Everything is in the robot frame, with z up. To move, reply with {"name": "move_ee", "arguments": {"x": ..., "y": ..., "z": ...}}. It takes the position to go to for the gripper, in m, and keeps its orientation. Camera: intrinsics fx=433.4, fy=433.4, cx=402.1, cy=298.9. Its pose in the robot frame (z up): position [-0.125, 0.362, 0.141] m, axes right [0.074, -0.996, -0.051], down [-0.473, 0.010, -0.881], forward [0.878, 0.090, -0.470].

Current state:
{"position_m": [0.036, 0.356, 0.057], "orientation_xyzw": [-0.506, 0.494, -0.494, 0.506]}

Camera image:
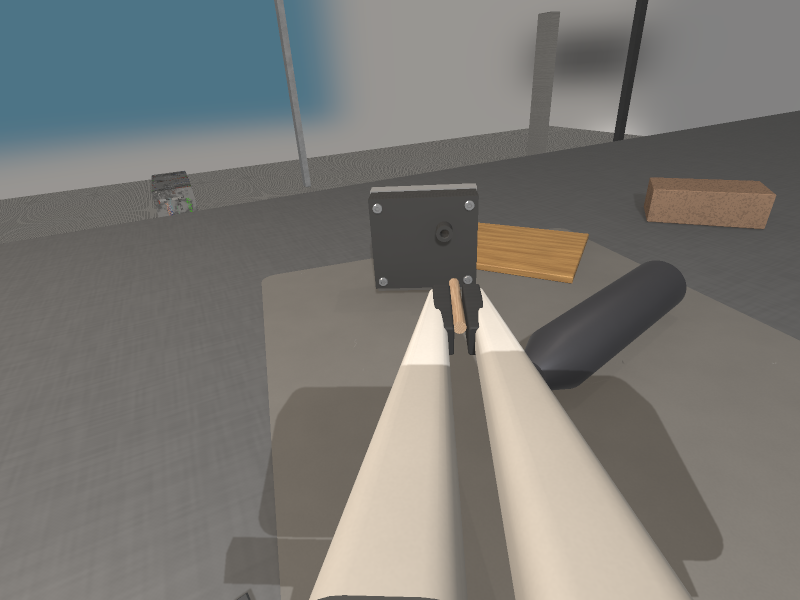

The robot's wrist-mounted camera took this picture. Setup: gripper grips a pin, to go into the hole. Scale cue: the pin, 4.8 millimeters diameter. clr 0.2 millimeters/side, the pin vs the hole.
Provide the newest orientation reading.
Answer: [-0.506, 0.494, -0.494, 0.506]
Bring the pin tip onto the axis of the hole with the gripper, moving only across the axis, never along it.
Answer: {"name": "move_ee", "arguments": {"x": 0.036, "y": 0.358, "z": 0.058}}
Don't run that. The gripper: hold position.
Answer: {"name": "move_ee", "arguments": {"x": 0.036, "y": 0.356, "z": 0.057}}
